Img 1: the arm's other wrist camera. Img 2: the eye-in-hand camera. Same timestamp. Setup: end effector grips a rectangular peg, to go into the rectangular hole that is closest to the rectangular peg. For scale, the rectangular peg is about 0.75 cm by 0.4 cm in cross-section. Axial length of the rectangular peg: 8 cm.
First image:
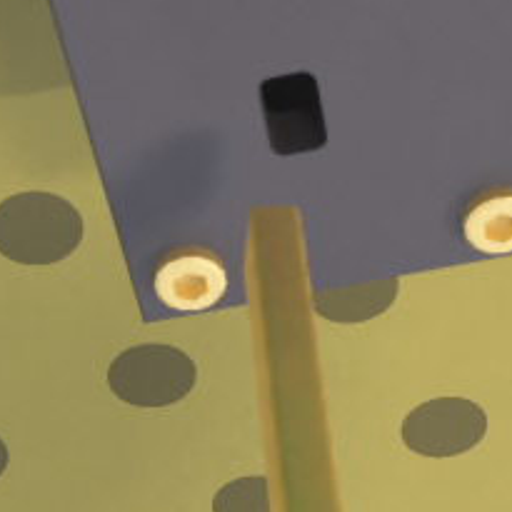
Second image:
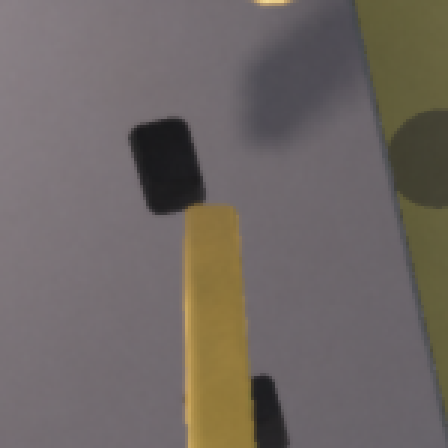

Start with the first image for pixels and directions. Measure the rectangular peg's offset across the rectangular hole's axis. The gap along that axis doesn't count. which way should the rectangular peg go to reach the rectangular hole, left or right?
right
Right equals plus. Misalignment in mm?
-3.2 mm
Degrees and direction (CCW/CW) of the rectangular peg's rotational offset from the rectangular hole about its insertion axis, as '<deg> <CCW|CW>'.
14 CW
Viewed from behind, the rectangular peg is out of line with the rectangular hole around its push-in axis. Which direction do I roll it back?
Counterclockwise
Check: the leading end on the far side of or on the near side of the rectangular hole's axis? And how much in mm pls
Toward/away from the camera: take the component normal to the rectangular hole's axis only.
0.1 mm to the far side
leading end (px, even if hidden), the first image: (270, 238)
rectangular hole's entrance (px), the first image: (293, 114)
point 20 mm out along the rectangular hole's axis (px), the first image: (315, 265)
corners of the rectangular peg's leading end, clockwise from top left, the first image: (254, 206), (294, 206), (287, 270), (248, 269)
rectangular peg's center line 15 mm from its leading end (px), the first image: (287, 366)
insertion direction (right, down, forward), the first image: [-0.03, -0.69, 0.72]
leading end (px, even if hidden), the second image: (210, 246)
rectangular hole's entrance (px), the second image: (167, 167)
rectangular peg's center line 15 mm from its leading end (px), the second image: (215, 342)
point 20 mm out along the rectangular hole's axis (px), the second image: (169, 280)
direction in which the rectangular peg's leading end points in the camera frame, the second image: [0.01, -0.50, 0.87]
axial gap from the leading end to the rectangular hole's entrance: 15.9 mm
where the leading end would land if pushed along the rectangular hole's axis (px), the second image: (206, 158)
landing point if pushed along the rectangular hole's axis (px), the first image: (256, 121)
